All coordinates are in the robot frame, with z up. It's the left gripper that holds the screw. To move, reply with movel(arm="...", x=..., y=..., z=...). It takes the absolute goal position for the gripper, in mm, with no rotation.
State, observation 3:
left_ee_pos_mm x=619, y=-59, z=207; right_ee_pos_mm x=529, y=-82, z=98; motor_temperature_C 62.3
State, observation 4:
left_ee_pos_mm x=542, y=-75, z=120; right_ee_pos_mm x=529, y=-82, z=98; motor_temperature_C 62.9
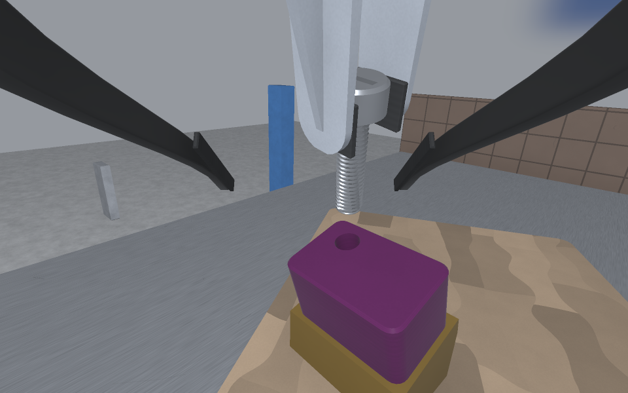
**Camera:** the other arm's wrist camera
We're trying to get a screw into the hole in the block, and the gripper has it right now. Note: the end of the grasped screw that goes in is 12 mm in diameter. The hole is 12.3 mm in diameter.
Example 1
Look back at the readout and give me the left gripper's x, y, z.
x=542, y=-75, z=120
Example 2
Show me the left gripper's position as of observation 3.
x=619, y=-59, z=207
